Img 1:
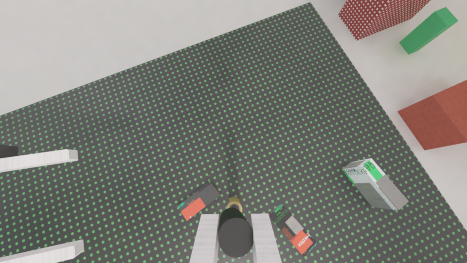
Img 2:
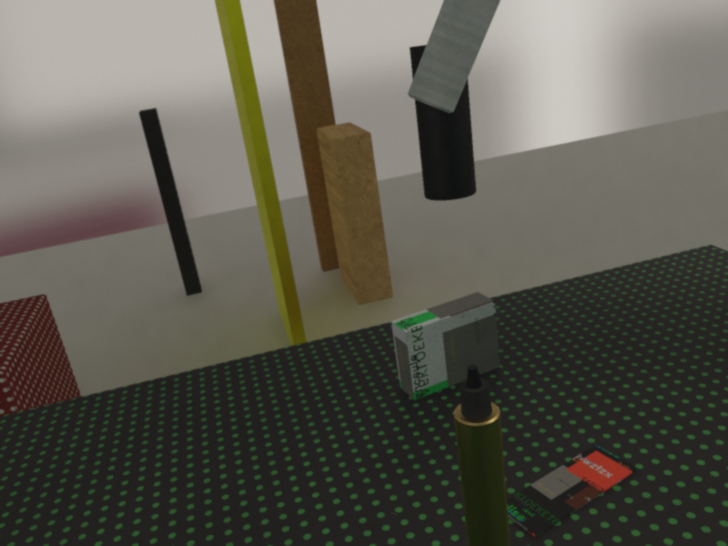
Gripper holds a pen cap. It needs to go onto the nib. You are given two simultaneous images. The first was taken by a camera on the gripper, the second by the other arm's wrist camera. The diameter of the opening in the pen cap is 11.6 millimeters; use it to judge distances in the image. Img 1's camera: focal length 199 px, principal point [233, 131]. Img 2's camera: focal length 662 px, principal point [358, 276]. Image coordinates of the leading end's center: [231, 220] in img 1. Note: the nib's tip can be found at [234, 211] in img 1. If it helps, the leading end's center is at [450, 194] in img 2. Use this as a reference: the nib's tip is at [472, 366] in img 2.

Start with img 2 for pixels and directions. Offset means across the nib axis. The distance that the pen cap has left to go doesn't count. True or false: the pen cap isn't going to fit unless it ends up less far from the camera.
False
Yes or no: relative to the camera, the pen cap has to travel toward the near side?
No
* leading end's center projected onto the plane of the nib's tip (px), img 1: [232, 209]
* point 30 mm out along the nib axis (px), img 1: [234, 216]
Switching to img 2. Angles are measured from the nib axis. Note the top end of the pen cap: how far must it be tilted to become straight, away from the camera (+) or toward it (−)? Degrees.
-3°
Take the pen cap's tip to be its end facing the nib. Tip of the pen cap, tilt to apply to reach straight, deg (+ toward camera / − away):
-3°
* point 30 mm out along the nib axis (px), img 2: [464, 283]
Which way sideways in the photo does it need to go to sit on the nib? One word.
right
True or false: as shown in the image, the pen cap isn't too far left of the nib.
False
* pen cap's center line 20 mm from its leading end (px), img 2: [444, 125]
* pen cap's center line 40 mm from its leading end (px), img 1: [235, 235]
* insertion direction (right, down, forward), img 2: [0.14, 0.92, 0.37]
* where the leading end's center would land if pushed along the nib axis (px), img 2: [467, 369]
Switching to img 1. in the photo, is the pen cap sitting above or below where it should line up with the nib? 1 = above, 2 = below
1
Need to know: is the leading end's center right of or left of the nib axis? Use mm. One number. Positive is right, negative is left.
-1.6
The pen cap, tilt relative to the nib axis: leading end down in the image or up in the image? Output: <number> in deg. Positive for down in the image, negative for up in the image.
0
